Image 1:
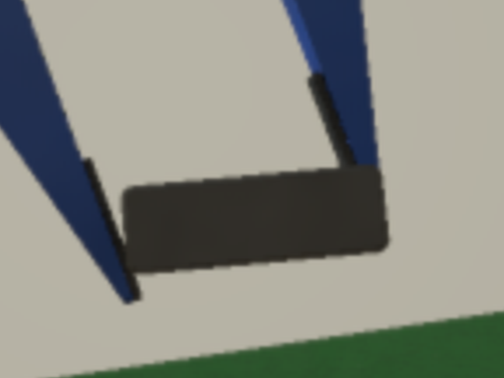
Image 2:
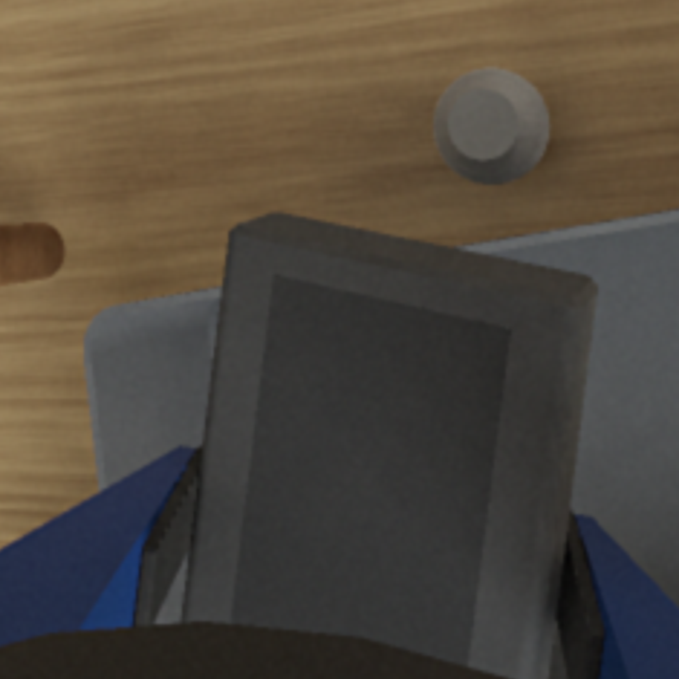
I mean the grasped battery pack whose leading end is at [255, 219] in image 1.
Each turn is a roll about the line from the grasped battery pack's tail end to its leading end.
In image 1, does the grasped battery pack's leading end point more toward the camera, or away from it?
toward
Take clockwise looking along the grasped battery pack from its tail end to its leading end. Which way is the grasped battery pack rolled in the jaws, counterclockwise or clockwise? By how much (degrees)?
counterclockwise, 15.4°
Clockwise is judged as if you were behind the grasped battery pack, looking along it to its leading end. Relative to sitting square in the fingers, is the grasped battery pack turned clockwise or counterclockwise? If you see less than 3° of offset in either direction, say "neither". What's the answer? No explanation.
counterclockwise
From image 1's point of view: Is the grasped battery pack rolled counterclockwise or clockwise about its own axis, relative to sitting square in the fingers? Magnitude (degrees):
clockwise, 15.4°
